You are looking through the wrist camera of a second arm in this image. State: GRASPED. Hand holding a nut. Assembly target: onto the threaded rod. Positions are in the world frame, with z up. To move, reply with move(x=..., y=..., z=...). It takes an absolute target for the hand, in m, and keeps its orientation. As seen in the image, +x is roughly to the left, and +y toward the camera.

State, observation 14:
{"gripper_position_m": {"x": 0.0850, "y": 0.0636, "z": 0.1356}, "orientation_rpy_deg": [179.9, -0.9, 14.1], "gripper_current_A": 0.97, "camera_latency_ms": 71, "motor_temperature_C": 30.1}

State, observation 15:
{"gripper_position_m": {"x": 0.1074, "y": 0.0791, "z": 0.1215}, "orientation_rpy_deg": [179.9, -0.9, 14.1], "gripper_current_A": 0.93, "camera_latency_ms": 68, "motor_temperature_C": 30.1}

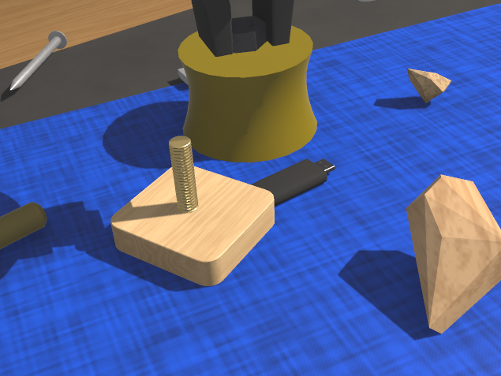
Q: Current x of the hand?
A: 0.1074 m
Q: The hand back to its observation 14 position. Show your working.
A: Now at {"x": 0.1074, "y": 0.0791, "z": 0.1215}
Move by {"x": -0.0224, "y": -0.0155, "z": 0.0141}
x: 0.1074 - 0.0224 = 0.0850
y: 0.0791 - 0.0155 = 0.0636
z: 0.1215 + 0.0141 = 0.1356
Answer: move(x=0.0850, y=0.0636, z=0.1356)
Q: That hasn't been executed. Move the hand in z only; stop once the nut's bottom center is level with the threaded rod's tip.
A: move(x=0.1074, y=0.0791, z=0.0911)
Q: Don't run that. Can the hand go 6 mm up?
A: move(x=0.1074, y=0.0791, z=0.1275)
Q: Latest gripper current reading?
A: 0.93 A
